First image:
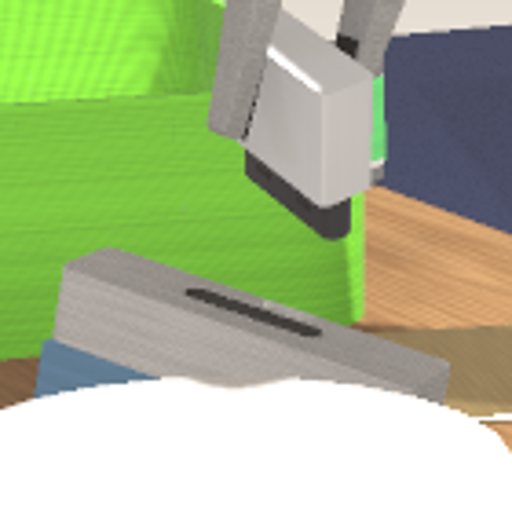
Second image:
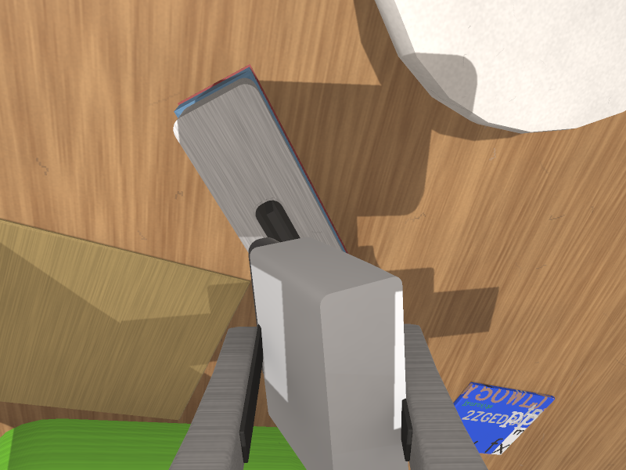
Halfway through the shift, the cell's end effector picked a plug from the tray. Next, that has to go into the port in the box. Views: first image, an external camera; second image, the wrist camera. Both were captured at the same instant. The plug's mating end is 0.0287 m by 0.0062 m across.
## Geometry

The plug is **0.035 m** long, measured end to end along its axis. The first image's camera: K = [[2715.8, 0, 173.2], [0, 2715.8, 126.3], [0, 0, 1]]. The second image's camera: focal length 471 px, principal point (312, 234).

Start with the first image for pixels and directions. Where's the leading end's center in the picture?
(296, 201)
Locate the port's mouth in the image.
(252, 312)
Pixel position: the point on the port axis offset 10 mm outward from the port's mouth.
(261, 263)
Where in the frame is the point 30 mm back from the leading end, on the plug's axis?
(297, 68)
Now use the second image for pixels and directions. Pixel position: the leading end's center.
(270, 309)
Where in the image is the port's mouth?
(293, 254)
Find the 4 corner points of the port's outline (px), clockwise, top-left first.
(251, 209), (276, 196), (331, 294), (308, 305)
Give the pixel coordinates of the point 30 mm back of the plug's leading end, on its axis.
(350, 382)
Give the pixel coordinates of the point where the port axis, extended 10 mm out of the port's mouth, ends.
(298, 273)
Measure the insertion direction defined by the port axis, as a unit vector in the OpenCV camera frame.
[-0.14, -0.39, 0.91]
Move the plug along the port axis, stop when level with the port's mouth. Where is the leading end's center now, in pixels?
(264, 260)
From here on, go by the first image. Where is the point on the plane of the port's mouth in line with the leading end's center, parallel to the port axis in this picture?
(277, 307)
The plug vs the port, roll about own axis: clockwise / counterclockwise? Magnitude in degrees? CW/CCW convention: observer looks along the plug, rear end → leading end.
Clockwise, 24 degrees
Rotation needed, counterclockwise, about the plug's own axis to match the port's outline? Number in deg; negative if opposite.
24
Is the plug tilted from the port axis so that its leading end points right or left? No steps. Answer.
Right
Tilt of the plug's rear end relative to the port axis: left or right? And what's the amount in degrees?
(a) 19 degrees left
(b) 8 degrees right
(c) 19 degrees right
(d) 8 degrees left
d
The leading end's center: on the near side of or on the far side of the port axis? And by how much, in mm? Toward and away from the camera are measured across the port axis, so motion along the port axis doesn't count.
Far side, 5.3 mm
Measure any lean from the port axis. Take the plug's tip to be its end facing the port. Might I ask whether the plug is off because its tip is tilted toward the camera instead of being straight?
No
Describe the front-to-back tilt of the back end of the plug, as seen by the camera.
Leaning toward the camera
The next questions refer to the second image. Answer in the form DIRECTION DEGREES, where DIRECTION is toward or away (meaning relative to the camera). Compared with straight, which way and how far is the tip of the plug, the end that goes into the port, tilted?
away 7
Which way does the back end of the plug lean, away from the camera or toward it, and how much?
Toward the camera, 7 degrees.
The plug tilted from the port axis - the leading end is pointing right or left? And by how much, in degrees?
Left, 19 degrees
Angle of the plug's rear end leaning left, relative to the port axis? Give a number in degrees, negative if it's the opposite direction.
-19
